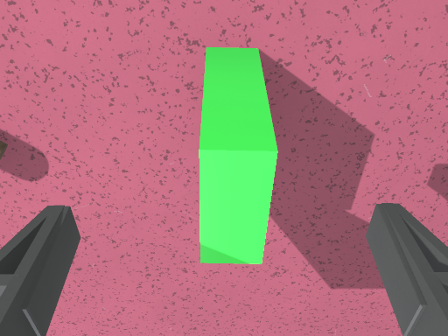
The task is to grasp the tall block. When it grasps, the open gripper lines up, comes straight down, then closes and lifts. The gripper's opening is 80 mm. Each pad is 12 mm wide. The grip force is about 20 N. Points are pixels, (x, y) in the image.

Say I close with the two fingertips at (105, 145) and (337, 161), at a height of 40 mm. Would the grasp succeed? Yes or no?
Yes
